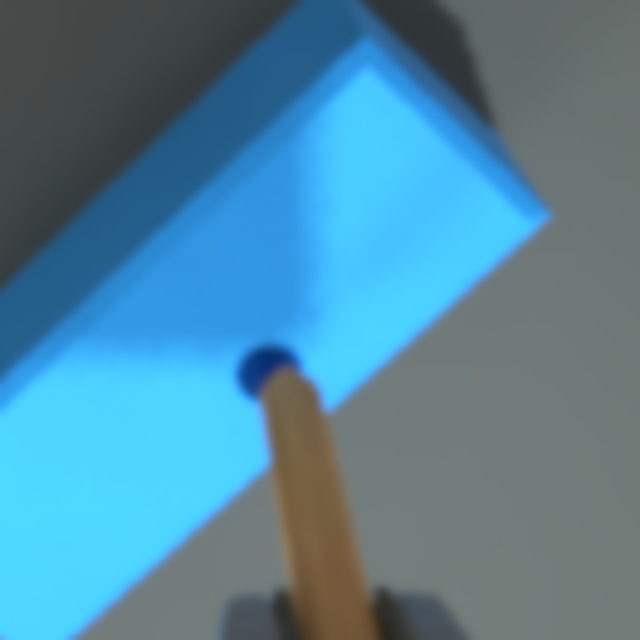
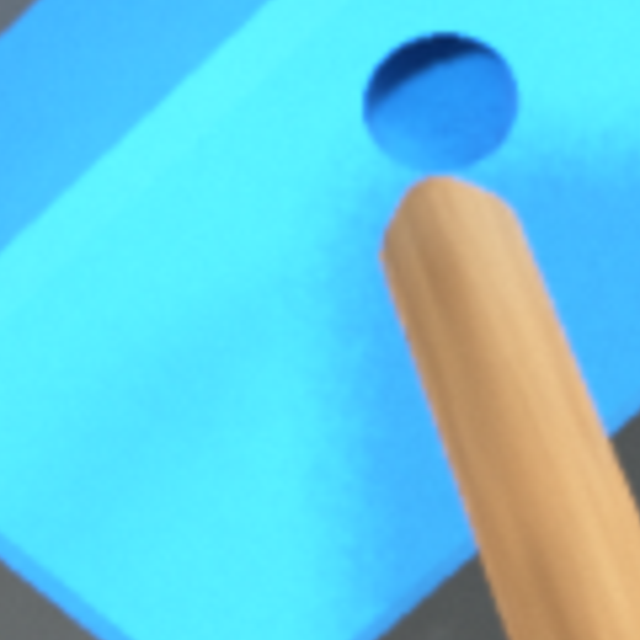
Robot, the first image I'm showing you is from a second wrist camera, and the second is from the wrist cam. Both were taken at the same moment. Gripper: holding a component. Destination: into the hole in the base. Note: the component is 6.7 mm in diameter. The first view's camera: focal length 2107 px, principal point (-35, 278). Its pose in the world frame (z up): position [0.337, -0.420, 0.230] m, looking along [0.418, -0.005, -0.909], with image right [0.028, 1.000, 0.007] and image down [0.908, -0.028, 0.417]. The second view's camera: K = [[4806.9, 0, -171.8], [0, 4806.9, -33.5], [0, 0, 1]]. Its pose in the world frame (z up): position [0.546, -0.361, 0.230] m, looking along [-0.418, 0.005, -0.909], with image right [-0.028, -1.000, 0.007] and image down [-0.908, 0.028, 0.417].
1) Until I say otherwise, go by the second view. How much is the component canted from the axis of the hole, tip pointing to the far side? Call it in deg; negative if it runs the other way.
-0.9
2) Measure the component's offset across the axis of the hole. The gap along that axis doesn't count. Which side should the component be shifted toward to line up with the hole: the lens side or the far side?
the lens side
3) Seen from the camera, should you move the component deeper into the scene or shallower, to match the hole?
Shallower
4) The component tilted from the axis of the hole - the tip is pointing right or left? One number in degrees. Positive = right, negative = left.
-2.9
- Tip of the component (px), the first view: (287, 382)
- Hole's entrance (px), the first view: (269, 374)
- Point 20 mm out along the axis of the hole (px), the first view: (296, 465)
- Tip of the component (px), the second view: (436, 209)
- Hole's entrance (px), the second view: (440, 103)
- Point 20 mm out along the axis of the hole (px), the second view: (496, 305)
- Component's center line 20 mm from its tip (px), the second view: (517, 424)
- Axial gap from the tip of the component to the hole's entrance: 6.4 mm
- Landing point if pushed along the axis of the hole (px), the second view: (420, 147)
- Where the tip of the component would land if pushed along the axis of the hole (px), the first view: (278, 355)
